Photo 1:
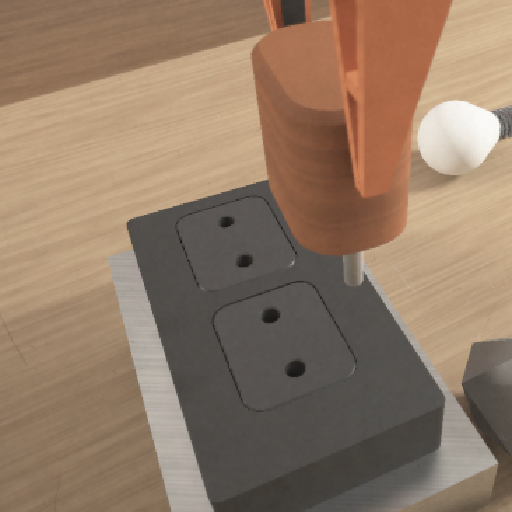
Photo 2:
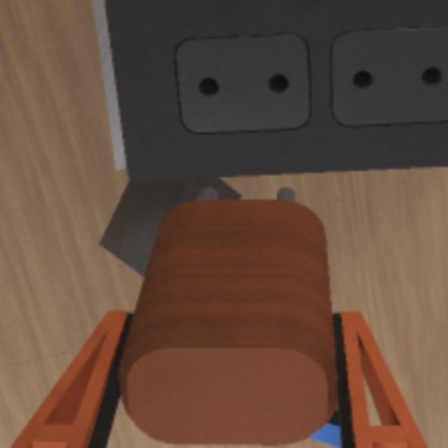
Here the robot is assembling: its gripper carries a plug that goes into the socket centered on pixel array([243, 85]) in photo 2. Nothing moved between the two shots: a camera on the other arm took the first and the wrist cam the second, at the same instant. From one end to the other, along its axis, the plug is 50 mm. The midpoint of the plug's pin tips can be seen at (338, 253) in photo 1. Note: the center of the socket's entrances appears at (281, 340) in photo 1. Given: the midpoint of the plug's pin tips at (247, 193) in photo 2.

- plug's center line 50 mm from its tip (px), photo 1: (329, 61)
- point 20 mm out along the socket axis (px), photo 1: (271, 286)
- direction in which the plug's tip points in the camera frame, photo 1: [-0.01, 0.71, 0.71]
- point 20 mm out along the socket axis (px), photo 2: (239, 125)
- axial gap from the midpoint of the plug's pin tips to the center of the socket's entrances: 22 mm
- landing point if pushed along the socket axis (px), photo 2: (250, 140)
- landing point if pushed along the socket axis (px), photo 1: (343, 315)
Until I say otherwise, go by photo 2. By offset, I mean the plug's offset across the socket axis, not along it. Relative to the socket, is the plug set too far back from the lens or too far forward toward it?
Too far back from the lens, 17 mm.
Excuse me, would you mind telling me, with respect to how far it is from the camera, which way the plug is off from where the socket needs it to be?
Too far from the camera
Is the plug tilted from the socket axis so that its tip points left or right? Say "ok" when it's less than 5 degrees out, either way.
ok
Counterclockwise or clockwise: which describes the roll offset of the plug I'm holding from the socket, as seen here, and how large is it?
Clockwise, 2°.
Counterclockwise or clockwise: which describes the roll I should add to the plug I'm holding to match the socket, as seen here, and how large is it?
Counterclockwise, 2°.
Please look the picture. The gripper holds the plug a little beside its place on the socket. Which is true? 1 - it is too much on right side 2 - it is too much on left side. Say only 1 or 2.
1
